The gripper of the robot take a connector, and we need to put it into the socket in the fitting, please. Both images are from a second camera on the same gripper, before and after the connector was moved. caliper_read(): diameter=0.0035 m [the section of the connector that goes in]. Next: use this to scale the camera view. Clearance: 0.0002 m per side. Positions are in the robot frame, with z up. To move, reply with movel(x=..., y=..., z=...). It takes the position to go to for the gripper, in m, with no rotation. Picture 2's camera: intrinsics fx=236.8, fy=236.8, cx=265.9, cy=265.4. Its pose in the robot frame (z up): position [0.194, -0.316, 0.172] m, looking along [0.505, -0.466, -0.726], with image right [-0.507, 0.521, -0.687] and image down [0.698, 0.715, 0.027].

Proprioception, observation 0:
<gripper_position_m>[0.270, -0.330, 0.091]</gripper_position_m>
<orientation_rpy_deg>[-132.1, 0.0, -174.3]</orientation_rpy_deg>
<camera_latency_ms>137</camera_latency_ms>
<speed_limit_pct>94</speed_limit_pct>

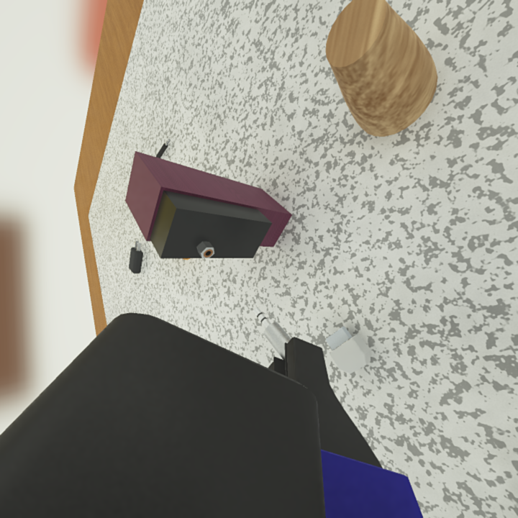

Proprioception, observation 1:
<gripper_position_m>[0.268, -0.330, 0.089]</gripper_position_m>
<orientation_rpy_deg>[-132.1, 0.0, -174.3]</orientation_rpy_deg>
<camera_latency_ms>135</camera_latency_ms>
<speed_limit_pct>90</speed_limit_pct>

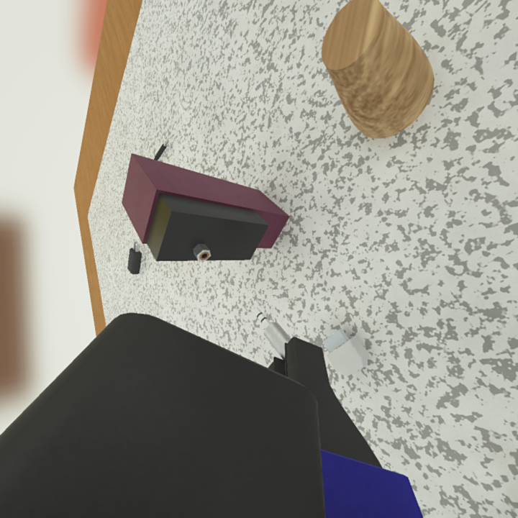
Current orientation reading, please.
[-132.1, 0.0, -174.3]
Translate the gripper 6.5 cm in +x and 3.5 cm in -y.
movel(x=0.333, y=-0.365, z=0.089)
